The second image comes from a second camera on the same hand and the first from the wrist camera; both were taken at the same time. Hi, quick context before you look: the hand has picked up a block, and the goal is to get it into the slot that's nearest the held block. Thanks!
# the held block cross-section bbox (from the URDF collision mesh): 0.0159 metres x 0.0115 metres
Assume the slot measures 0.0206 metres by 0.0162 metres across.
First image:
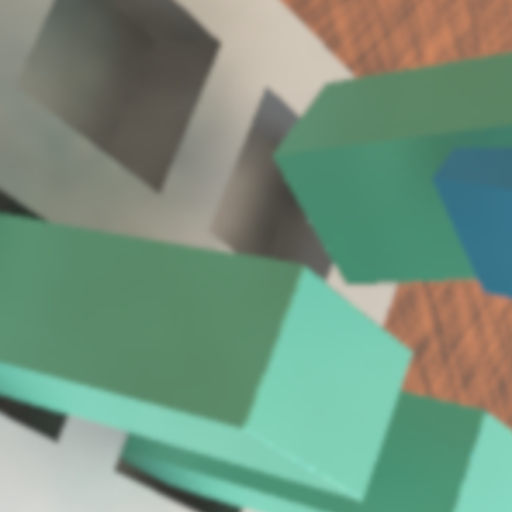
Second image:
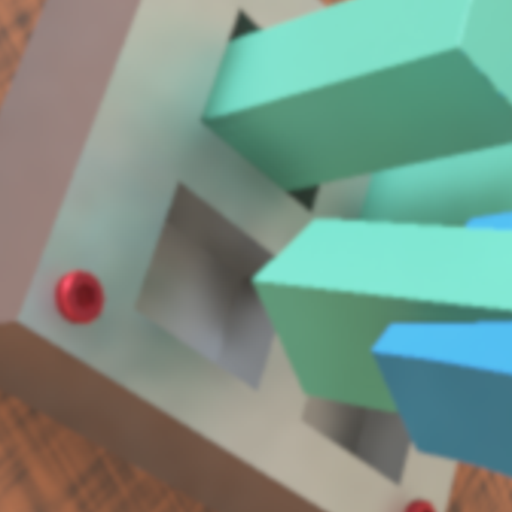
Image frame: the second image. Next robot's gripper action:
Swing the block's tail end 11 deg up in the image, pivoting on its tip. Roll it 25 deg counterclockwise, as seen from its tail end. Shift the block 3 mm up in the image and 5 mm toward the camera. Then push it straight in.
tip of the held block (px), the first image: [334, 184]
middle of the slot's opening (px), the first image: [291, 202]
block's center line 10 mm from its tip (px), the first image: [424, 174]
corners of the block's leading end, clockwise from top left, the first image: [324, 83], [391, 210], [345, 285], [271, 155]
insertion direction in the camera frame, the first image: [-0.74, -0.09, 0.66]
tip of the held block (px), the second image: [308, 307]
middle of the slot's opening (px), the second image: [218, 288]
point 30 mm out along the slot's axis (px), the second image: [439, 257]
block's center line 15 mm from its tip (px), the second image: [419, 321]
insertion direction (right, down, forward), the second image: [-0.66, 0.07, 0.75]
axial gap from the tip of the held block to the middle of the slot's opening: 9 mm
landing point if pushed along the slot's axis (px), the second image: [251, 313]
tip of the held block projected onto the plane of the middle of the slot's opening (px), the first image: [262, 175]
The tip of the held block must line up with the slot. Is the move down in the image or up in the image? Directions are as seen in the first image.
down
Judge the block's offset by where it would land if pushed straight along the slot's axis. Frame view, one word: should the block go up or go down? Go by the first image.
down
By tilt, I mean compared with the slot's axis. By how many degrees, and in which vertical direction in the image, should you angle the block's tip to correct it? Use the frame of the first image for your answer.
11° up
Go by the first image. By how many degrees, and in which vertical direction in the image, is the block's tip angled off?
11° down
